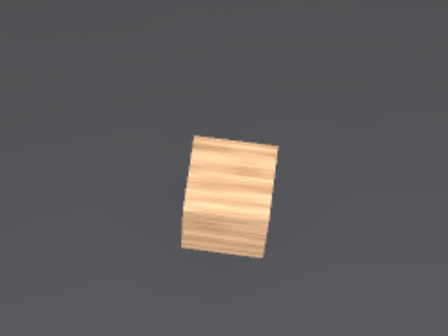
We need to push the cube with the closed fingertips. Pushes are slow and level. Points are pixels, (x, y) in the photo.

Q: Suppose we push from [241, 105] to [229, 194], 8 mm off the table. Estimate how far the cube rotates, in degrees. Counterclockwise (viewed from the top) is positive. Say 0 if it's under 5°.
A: 0
